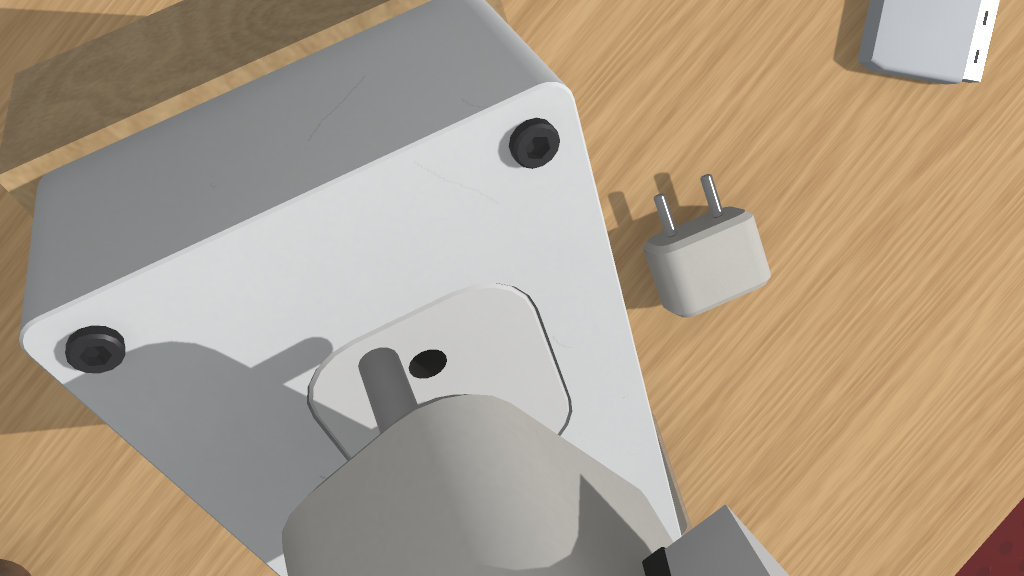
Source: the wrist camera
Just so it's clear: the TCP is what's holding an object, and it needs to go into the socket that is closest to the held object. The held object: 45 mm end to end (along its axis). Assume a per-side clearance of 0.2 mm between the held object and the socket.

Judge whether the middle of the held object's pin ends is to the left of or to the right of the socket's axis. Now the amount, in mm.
1.5 mm left
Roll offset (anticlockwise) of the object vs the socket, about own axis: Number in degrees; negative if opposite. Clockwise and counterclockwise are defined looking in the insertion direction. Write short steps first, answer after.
Across its tip, its midline runs from (419, 404) to (446, 382)
Matched to the socket, that would run from (416, 401) to (449, 385)
So it's rolled about 20° anticlockwise
=> 20
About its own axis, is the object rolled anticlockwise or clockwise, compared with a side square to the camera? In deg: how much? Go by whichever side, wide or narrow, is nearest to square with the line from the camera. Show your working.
Across its tip, its midline runs from (419, 404) to (446, 382)
Square to the camera, that would run from (415, 400) to (449, 386)
So it's rolled about 25° anticlockwise
=> 25° anticlockwise
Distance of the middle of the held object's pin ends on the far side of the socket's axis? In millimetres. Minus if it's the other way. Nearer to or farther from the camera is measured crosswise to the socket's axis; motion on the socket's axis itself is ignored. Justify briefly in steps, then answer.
Tip at (432, 393), socket at (452, 408)
Gap along the axis ≈ 5.7 mm
Pushed straight in, it lands at (419, 359)
Its miss has a component of 57.5 px nearer to the camera
Scale that way ≈ 5.33 px/mm
Offset = 57.5 / 5.33 = 10.8 mm
=> -10.8
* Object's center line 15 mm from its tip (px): (476, 498)
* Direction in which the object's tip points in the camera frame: [-0.37, -0.61, 0.70]
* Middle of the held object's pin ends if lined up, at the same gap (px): (466, 440)
